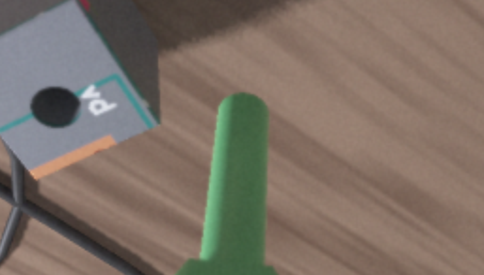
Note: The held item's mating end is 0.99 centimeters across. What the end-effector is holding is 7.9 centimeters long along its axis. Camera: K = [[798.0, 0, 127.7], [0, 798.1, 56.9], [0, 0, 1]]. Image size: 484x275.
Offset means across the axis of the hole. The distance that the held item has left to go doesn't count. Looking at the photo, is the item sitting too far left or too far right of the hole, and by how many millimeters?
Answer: Too far right, 37.0 mm
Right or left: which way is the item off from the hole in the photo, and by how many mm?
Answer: Right, 37.0 mm
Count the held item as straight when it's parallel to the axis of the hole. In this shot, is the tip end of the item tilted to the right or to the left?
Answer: It's tilted to the right.
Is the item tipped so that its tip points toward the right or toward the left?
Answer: Its tip points toward the right.
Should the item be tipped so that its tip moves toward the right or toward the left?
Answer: Its tip should move toward the left.
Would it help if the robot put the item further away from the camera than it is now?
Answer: No
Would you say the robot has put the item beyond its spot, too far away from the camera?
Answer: Yes
